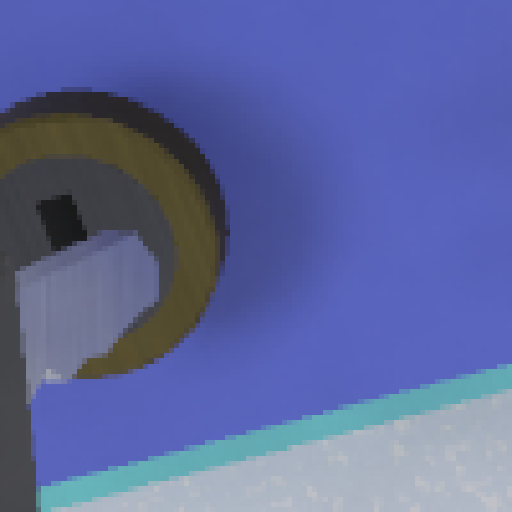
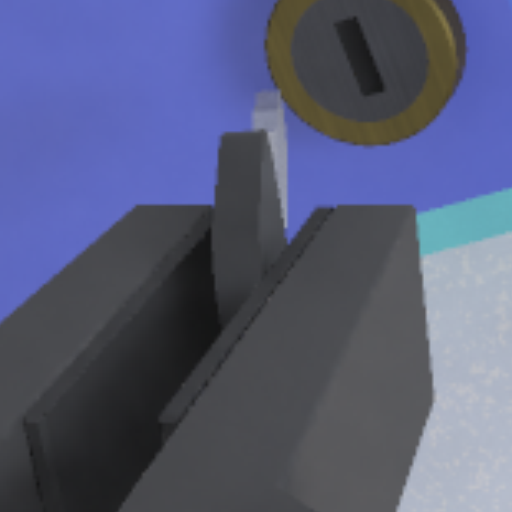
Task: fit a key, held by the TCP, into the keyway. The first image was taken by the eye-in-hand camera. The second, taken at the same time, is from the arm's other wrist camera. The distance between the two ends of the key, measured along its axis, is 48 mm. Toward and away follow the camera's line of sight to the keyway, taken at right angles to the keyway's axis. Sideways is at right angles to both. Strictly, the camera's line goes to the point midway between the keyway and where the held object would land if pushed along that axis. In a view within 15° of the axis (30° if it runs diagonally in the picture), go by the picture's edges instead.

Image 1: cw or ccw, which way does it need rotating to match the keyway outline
ccw
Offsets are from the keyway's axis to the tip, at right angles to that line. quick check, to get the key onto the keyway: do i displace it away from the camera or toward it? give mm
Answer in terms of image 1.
away from the camera, 4.4 mm
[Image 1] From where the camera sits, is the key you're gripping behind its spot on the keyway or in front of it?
In front
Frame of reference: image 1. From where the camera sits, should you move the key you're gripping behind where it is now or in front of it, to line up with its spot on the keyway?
Behind
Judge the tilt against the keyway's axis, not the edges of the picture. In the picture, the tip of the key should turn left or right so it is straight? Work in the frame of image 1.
left
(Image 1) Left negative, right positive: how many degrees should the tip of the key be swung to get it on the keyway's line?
-17.5°
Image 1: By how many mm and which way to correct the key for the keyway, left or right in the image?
4.7 mm left
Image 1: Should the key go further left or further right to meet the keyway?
left
